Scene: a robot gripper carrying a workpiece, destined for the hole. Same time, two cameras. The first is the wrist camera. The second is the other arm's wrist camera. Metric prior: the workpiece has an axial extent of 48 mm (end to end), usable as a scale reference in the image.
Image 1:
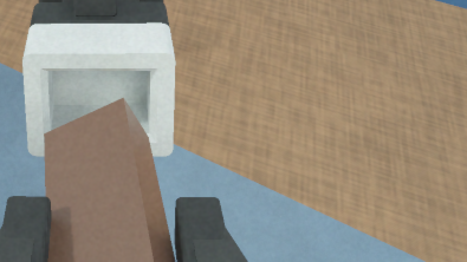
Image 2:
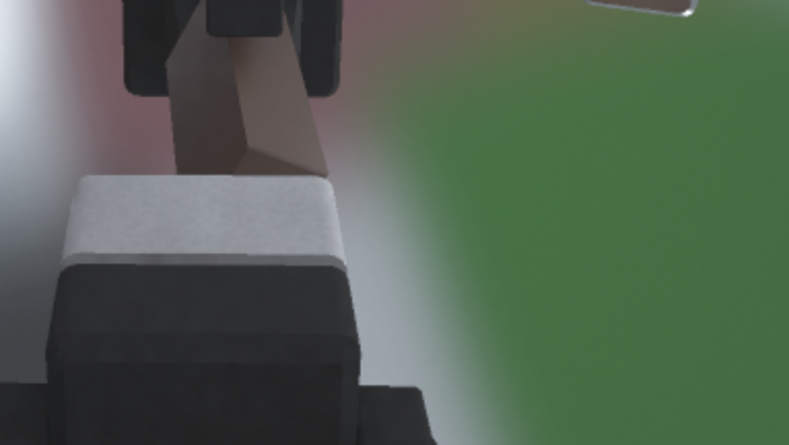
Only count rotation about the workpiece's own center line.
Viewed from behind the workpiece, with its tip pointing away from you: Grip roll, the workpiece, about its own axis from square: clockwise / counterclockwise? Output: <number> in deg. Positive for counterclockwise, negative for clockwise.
+26

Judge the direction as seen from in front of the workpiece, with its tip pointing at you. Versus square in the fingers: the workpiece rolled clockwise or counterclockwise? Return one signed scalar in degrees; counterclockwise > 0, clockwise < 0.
-26

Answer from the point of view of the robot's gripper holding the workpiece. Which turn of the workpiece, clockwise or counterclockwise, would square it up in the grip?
clockwise
